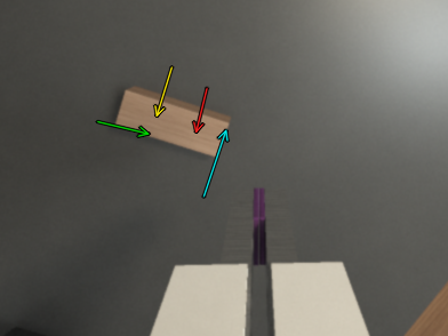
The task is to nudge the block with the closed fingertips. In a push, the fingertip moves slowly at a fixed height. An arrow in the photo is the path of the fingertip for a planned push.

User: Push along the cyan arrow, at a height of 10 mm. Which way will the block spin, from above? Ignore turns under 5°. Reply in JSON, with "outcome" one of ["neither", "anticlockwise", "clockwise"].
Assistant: {"outcome": "anticlockwise"}

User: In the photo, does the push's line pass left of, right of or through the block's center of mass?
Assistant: Right of it

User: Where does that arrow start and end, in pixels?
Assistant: From (203, 196) to (225, 130)
